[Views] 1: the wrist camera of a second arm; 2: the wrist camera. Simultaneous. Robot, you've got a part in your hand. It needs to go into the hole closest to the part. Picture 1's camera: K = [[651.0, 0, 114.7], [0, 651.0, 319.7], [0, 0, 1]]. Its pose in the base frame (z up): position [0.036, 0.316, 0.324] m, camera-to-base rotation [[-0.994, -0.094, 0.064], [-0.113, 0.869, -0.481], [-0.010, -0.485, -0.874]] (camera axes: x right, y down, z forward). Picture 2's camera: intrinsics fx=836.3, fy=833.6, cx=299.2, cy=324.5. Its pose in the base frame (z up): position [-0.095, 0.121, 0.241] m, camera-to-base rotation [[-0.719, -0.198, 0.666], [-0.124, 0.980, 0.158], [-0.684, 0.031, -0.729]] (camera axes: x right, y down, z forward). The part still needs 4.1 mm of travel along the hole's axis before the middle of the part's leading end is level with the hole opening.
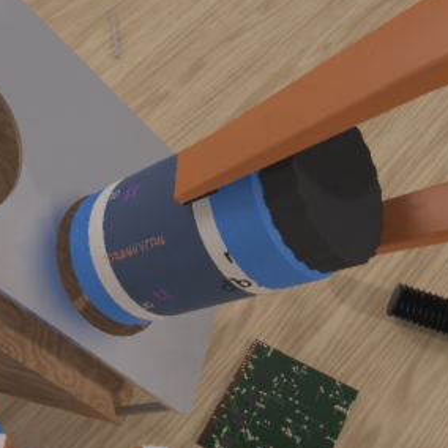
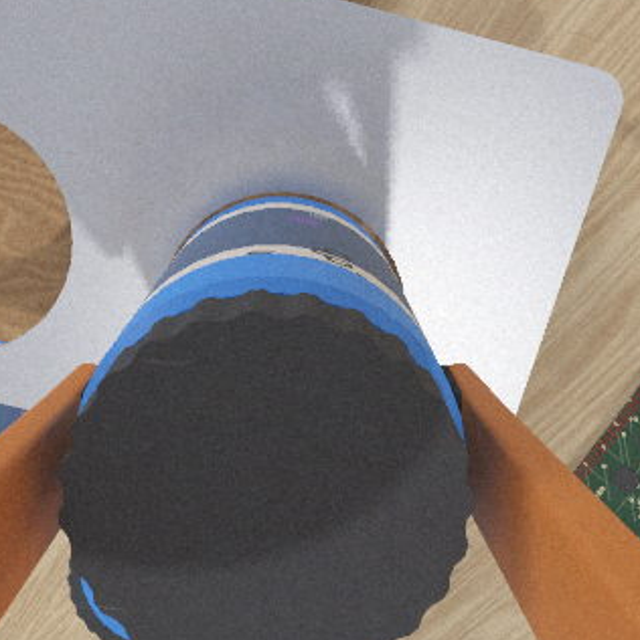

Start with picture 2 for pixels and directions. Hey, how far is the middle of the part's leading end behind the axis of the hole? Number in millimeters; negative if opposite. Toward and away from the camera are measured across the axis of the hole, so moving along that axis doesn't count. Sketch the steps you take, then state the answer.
Picture 2: leading end at (281, 312), hole at (282, 315)
Picture 1: leading end at (121, 257), hole at (114, 264)
Let g be the gap along the axis, d the offset away from picture 2's camera, and s the offset to the right in picture 2
s ≈ -0.4 mm
In picture 2 it looks -0.8 mm out along the axis: 0.27 g + 0.96 d = -0.8
In picture 1 it looks 3.5 mm out along the axis: 0.71 g - 0.45 d + 0.54 s = 3.5
Solving: g = 4.0 mm, d = -2.0 mm
Answer: -2.0
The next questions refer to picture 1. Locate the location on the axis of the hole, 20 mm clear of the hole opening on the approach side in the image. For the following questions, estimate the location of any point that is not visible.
(146, 253)
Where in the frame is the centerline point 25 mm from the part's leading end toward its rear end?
(161, 243)
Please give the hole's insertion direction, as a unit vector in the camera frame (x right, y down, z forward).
[-0.67, 0.18, 0.72]
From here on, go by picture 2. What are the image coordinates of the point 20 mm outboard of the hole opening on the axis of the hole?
(281, 336)
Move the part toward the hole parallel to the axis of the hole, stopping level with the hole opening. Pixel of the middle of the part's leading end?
(282, 308)
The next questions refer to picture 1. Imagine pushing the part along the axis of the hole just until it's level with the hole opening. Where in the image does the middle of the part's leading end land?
(114, 260)
